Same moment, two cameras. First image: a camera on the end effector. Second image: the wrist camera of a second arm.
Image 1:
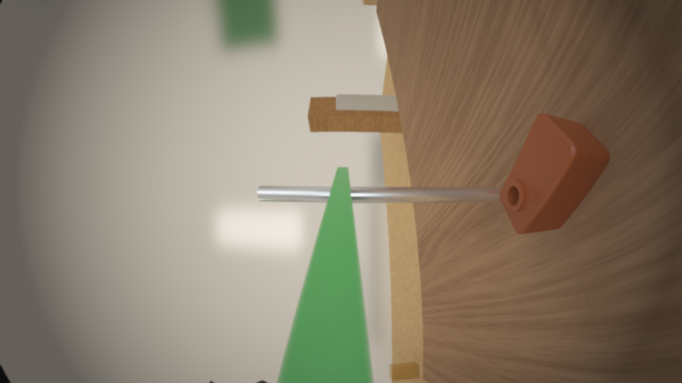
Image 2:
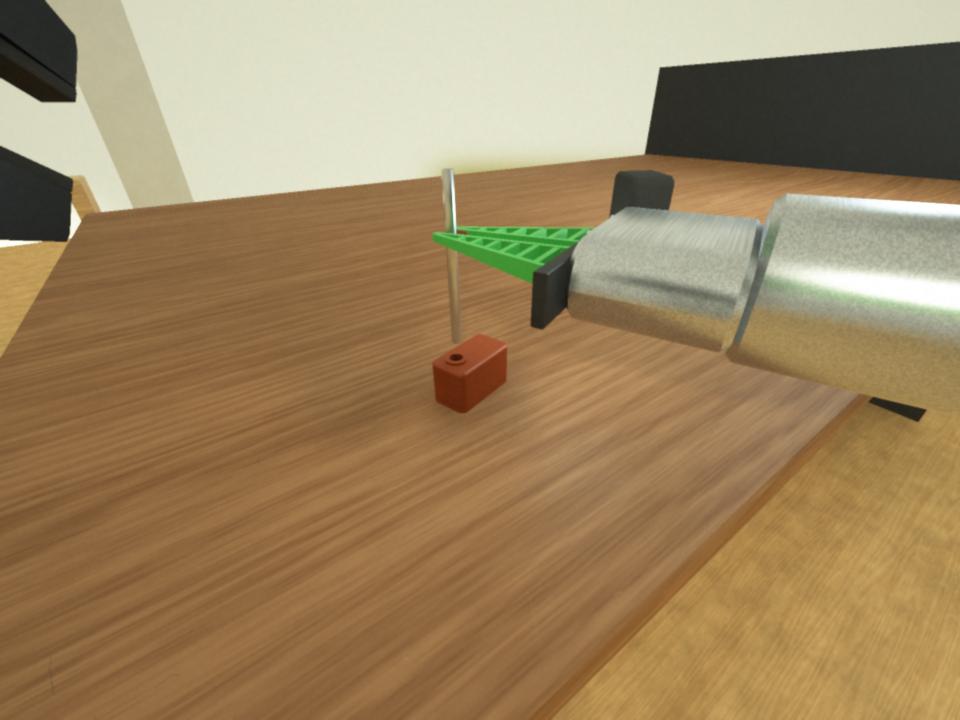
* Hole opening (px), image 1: [513, 195]
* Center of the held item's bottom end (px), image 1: [495, 194]
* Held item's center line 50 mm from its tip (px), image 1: [393, 195]
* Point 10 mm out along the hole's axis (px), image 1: [497, 196]
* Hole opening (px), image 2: [456, 357]
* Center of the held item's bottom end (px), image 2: [456, 341]
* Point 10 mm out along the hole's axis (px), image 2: [455, 344]
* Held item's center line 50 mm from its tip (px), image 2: [452, 269]
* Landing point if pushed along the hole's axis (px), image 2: [457, 356]
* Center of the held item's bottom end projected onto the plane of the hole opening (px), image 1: [514, 194]

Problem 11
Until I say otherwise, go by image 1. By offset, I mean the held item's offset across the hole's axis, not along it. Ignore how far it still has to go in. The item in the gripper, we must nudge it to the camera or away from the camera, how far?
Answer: Away from the camera, 1.2 mm.

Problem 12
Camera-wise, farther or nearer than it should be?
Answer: Nearer

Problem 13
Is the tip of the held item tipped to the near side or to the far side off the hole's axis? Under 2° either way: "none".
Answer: none
